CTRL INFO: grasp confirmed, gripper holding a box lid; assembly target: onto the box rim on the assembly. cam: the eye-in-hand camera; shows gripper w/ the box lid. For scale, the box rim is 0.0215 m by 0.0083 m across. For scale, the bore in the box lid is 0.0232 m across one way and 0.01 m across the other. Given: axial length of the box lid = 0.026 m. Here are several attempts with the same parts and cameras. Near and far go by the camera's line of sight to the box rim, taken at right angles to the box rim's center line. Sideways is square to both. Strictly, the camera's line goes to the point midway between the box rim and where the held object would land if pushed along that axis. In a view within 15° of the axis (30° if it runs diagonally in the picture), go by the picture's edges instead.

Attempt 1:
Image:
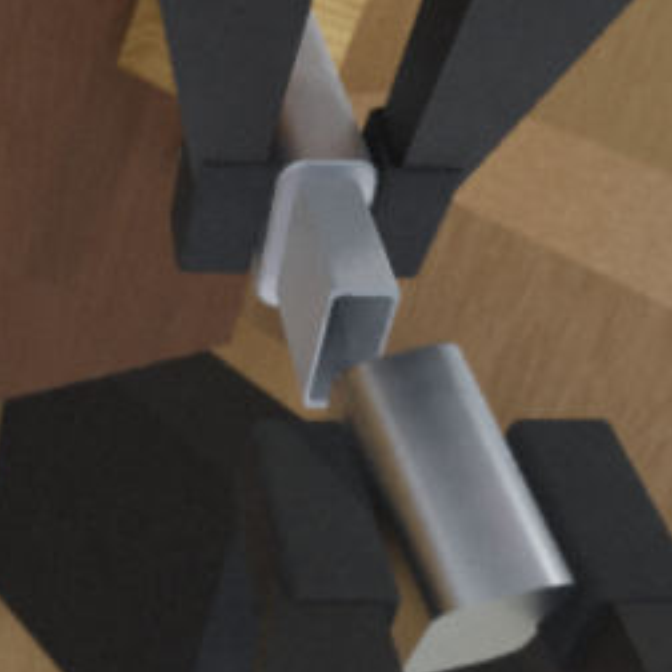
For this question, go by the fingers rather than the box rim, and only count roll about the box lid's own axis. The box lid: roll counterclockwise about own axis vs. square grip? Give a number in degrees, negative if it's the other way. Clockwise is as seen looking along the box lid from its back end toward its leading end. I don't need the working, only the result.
8
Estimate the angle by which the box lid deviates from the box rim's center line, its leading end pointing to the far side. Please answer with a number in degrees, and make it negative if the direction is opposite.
-18

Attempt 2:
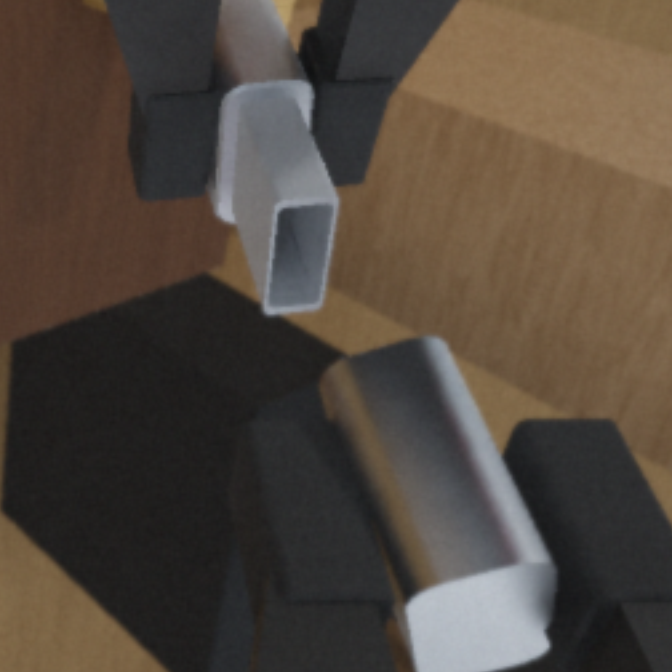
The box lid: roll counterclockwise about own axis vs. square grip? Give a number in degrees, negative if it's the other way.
19
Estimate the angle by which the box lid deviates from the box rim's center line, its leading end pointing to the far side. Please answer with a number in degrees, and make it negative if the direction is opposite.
-6

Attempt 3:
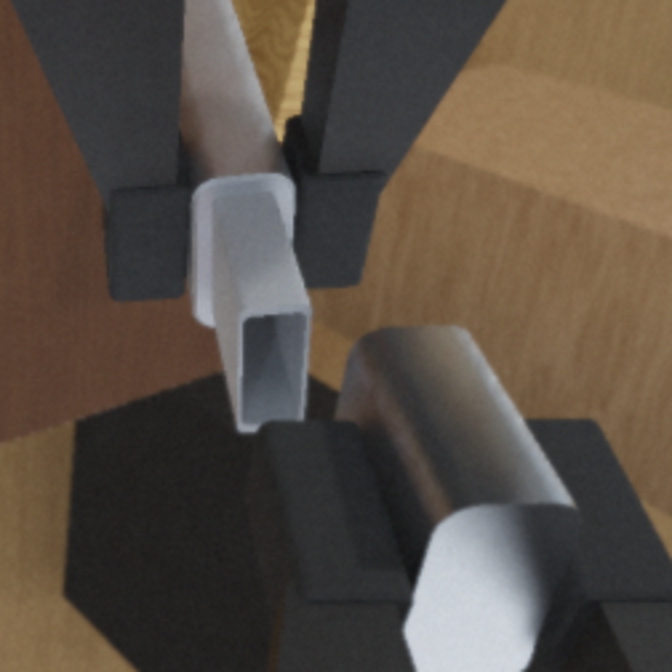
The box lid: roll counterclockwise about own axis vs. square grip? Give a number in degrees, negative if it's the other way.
0
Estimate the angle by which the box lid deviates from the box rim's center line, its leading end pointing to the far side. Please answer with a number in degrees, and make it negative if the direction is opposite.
4

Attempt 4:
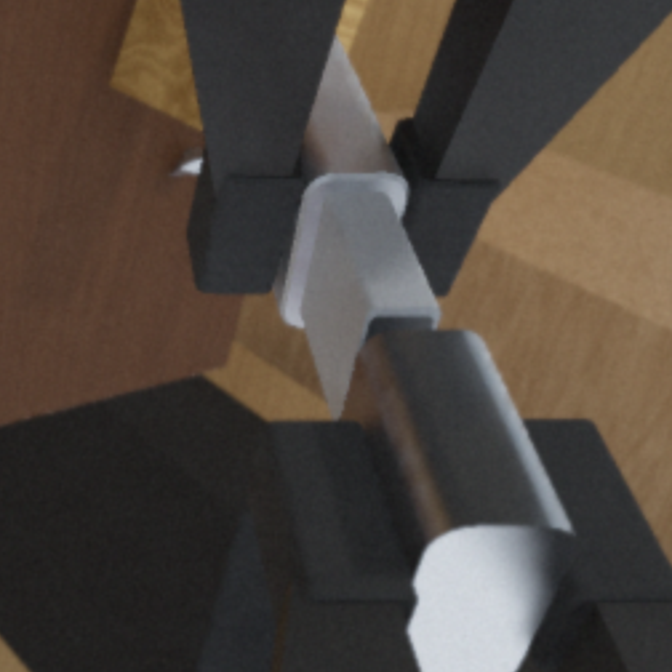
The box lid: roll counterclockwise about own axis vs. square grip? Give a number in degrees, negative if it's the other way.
0
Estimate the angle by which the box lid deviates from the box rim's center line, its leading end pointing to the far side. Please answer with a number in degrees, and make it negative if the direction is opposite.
0

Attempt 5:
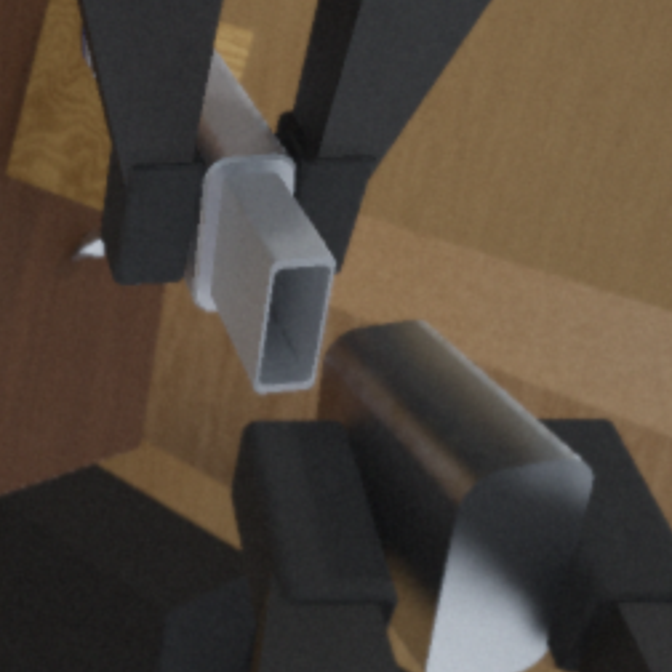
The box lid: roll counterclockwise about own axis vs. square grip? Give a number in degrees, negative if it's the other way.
1
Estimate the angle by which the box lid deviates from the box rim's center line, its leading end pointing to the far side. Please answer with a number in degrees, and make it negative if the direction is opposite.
2

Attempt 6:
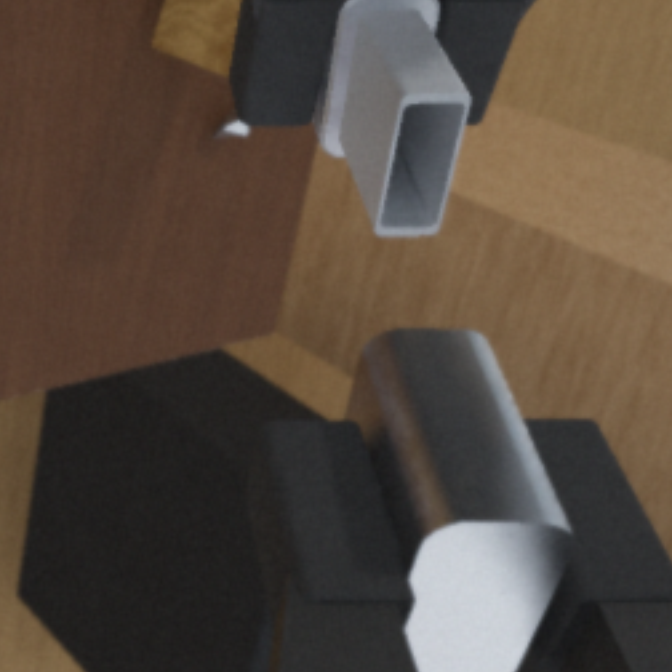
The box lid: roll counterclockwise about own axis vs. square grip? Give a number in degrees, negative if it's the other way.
0
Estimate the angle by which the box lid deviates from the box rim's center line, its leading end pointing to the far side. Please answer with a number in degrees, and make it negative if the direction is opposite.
1

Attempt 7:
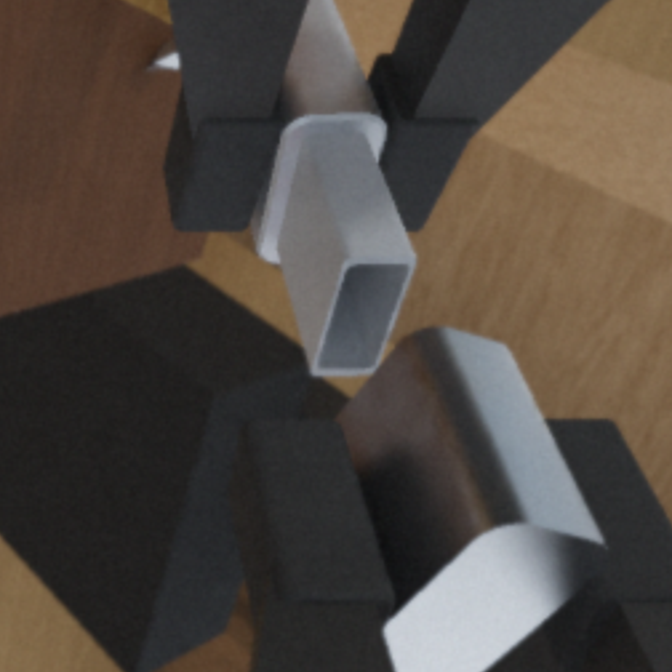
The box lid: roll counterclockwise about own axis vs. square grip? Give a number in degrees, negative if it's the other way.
-21
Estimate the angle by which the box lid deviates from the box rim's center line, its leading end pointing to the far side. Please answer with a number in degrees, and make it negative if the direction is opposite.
6
